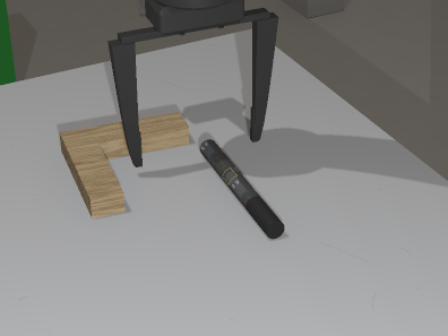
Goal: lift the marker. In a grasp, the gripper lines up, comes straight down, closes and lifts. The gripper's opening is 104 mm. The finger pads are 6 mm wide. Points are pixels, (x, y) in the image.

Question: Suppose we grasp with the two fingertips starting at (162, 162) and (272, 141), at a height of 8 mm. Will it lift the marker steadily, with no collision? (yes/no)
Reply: yes
